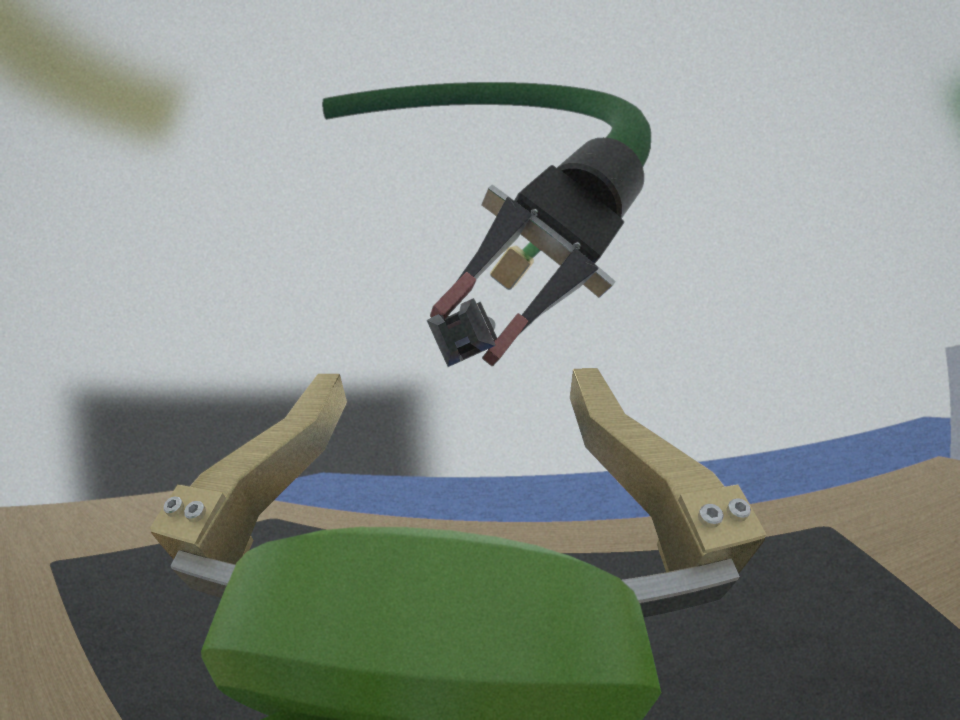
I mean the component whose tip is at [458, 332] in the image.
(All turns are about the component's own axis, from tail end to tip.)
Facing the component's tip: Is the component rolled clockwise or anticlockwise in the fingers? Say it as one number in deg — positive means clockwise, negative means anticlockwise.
27
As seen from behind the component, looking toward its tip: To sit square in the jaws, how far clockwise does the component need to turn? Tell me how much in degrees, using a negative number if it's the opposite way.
27
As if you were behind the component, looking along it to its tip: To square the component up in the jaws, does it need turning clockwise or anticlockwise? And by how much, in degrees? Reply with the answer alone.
clockwise, 27 degrees
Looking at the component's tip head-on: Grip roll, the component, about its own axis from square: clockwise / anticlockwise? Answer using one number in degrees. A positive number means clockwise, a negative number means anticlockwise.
27
